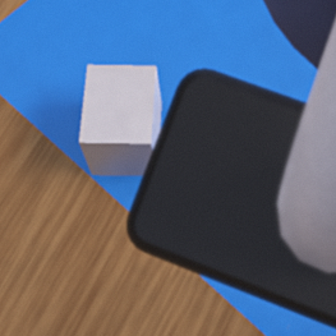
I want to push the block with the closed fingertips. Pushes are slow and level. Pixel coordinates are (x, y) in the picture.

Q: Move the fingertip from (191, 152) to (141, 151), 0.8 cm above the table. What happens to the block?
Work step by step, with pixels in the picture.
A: In the picture, it goes mostly left.
The center of mass is at (123, 121). Projected to the push's height, it's at (125, 131).
The push's line passes below the center of mass.
Pushing left, below the center of mass, turns it clockwise.
Answer: It slides, and turns clockwise by about 30° (seen from above).
